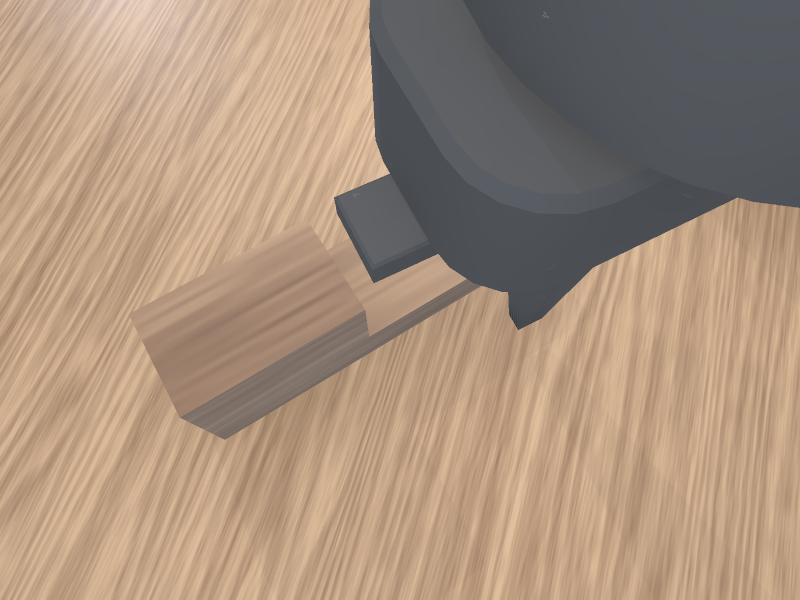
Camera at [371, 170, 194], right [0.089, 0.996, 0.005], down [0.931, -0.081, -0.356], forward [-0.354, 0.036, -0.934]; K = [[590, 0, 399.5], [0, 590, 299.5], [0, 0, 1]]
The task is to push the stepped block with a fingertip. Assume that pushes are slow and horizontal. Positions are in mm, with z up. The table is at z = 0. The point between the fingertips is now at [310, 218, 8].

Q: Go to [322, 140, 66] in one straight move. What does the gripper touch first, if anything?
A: Nothing
